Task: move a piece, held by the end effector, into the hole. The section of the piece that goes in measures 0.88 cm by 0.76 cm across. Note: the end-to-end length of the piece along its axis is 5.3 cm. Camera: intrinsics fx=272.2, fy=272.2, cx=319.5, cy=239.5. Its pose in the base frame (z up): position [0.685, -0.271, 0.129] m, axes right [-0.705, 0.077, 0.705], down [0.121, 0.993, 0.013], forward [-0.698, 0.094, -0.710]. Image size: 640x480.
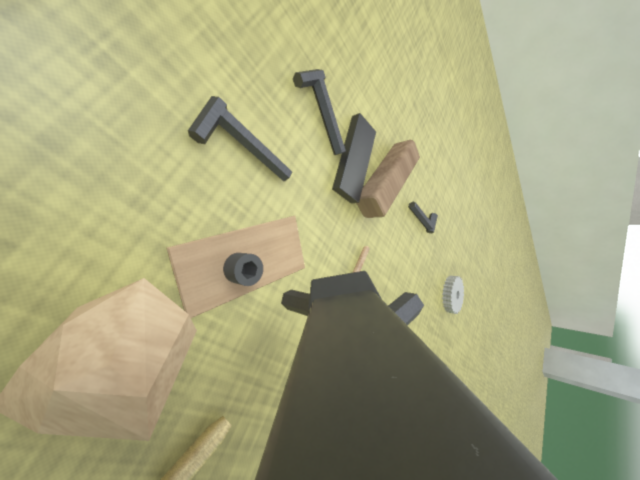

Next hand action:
Shift the piece 9.0 mm toward the top of the picture and 9.0 mm to the near side. Then slide it straight in.
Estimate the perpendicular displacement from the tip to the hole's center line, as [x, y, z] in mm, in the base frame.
[4.6, -11.9, 0.0]
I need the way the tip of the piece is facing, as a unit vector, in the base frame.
[-0.01, 0.00, -1.00]
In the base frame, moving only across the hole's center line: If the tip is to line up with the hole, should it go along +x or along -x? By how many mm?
4.6 mm +x
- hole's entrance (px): [249, 269]
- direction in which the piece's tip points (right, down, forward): [-0.70, -0.01, 0.72]
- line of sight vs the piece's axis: 39°
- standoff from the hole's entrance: 22.0 mm
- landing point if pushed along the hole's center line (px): [260, 291]
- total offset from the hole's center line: 12.8 mm
